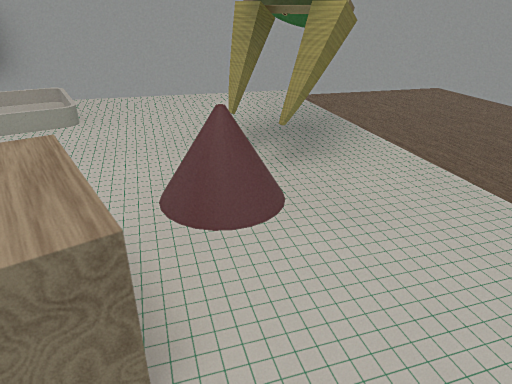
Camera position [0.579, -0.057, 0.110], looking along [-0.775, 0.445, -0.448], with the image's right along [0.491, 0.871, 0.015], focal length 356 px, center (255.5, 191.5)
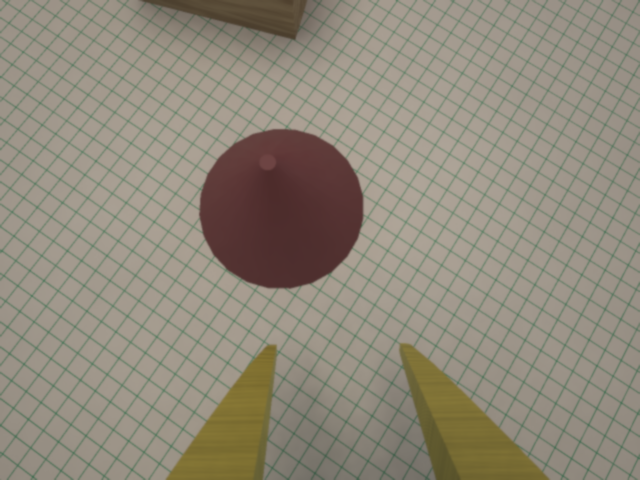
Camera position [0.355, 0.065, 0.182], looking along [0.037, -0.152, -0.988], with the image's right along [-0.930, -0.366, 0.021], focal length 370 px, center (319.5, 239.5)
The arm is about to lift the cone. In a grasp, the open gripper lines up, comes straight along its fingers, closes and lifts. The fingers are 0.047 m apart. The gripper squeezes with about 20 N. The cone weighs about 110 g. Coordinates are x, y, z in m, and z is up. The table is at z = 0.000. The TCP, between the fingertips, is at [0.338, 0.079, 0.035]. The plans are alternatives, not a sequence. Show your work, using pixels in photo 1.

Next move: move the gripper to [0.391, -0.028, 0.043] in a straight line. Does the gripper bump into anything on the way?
Path of the gripper's tip: [255, 118] to [128, 151]
Height above the table: 0.035 m to 0.043 m
After 0.048 m, a finger hits the cone at [241, 134].
Answer: Yes.

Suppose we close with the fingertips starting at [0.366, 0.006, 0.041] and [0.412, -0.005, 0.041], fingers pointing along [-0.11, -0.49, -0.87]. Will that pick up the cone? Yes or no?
Open fingertips: [175, 134] and [183, 161]
Their height above the table: 0.041 m
Way in: clear.
Between the pads: nothing. They close 0.007 m to the side of it.
Answer: No

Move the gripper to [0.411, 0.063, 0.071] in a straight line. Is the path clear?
Path of the gripper's tip: [255, 118] to [294, 90]
Height above the table: 0.035 m to 0.071 m
Nothing is in the way.
Answer: Yes.

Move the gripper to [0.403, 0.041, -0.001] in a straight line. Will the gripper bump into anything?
Path of the gripper's tip: [255, 118] to [252, 205]
Height above the table: 0.035 m to -0.001 m
After 0.052 m, a finger hits the cone at [227, 160].
Answer: Yes
